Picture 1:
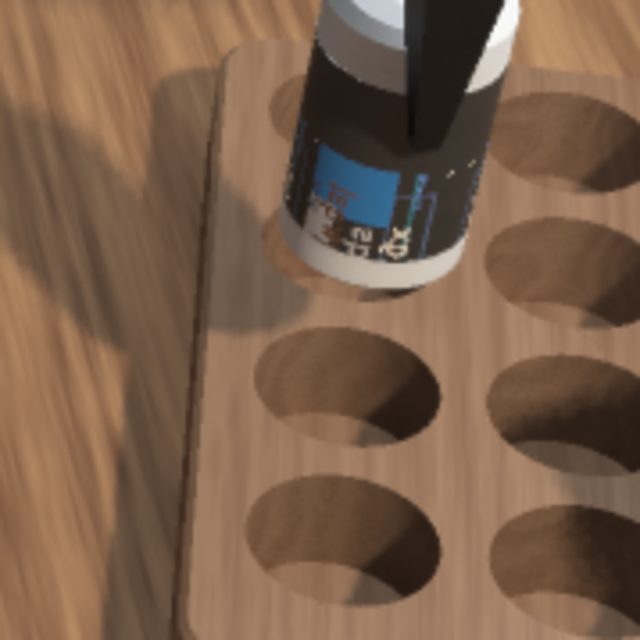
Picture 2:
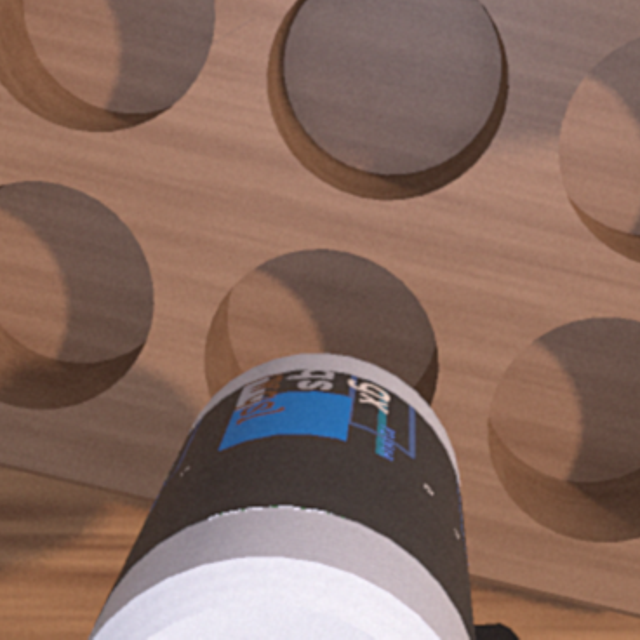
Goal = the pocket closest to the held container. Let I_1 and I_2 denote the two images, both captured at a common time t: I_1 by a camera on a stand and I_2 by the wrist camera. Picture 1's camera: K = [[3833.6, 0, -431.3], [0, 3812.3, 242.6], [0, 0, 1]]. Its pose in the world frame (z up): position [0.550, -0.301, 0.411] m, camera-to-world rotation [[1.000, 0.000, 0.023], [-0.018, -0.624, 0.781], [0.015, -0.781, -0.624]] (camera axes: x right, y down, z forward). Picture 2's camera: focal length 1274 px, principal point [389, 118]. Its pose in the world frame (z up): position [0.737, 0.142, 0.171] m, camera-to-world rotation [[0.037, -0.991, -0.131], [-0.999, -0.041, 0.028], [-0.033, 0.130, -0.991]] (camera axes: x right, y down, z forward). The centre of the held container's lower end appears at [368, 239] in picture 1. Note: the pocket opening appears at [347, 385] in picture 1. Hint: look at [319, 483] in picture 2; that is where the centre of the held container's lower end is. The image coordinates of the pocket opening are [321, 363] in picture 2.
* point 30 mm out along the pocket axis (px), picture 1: [375, 237]
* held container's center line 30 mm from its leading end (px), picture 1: [403, 82]
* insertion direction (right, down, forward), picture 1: [-0.01, 0.78, 0.62]
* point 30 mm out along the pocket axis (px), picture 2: [295, 459]
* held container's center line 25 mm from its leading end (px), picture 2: [297, 607]
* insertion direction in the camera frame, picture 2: [0.03, -0.13, 0.99]
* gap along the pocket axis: 3.15 cm
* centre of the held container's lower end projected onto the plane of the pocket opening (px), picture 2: [341, 378]
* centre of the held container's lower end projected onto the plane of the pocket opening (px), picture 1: [339, 396]
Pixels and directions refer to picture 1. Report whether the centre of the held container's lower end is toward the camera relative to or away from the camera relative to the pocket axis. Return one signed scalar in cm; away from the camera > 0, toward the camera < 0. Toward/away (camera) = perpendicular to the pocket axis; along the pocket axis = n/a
-0.30
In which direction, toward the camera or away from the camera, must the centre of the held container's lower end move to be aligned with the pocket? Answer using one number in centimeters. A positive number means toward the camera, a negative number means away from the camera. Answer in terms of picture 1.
-0.30
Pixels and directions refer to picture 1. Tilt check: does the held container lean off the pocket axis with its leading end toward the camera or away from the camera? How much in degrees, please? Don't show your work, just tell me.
away, 0.5°
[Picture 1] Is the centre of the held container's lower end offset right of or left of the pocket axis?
left
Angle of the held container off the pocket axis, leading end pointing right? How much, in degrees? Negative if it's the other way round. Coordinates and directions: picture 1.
-1.4
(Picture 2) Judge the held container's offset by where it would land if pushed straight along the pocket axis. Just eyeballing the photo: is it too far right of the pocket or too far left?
It's too far right.
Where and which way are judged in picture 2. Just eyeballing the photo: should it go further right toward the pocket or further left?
It should go further left.
